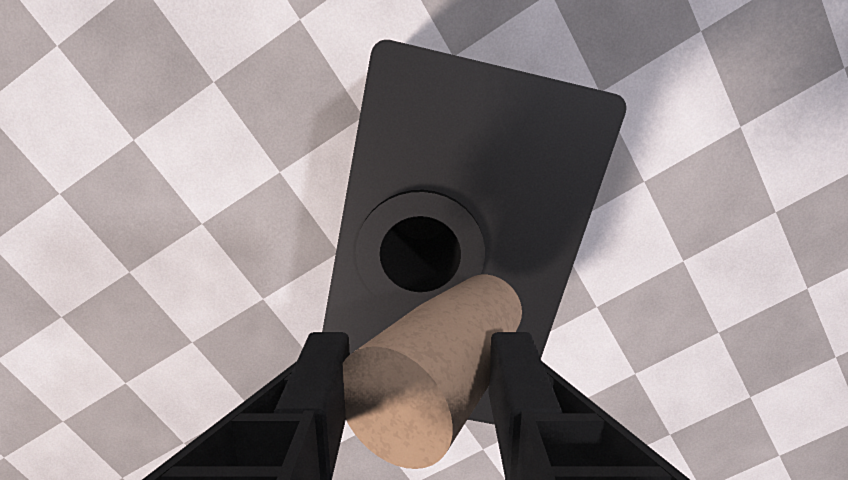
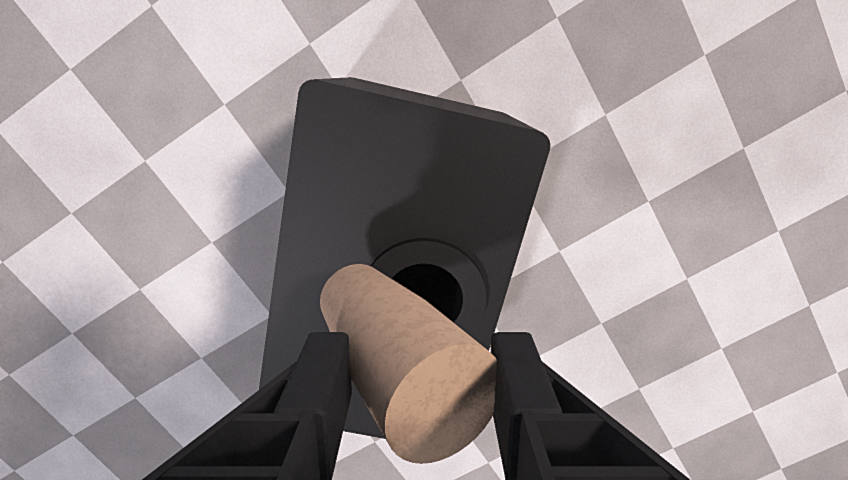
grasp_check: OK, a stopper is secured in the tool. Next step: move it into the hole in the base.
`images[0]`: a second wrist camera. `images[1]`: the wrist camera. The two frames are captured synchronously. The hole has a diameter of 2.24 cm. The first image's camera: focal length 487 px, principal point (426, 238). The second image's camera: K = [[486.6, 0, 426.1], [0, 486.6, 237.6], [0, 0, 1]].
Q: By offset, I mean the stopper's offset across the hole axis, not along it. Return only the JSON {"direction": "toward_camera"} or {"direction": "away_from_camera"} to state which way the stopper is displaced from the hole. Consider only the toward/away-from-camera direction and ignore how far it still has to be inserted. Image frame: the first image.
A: {"direction": "away_from_camera"}

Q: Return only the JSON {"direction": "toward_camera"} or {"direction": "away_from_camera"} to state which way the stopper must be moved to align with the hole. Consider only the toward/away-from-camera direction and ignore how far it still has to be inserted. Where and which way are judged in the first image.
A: {"direction": "toward_camera"}
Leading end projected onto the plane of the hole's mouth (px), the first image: (482, 282)
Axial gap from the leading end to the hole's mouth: 14.8 mm
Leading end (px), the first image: (488, 307)
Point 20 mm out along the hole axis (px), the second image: (423, 336)
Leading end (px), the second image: (354, 296)
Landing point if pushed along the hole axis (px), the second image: (361, 273)

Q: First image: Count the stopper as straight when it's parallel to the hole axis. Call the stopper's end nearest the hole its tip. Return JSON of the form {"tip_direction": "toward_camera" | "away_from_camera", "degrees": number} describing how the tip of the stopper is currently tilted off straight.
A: {"tip_direction": "away_from_camera", "degrees": 6}

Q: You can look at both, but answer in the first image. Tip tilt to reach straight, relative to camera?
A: 6° toward the camera.
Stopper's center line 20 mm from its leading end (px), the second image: (386, 334)
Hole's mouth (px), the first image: (420, 255)
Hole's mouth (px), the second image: (423, 300)
